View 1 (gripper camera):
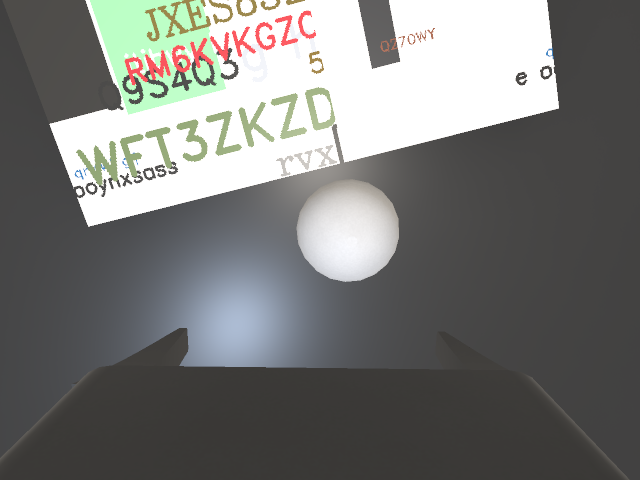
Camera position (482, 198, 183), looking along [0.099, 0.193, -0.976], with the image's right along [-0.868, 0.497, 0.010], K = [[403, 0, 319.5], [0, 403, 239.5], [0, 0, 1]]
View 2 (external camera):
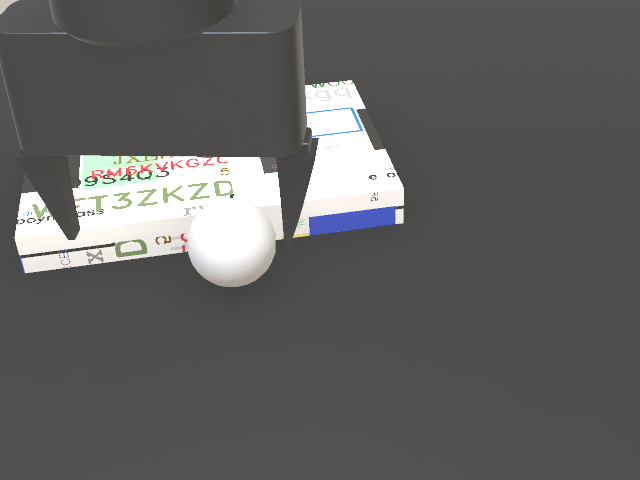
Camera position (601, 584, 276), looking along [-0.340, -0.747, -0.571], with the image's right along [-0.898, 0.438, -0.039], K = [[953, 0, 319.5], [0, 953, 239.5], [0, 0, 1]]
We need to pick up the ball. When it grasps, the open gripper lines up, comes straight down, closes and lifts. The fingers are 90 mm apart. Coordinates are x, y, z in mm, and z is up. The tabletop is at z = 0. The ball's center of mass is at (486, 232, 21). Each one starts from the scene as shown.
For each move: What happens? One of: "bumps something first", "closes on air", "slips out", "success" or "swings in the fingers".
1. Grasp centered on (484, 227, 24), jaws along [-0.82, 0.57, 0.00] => success
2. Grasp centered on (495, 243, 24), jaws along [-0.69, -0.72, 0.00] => success
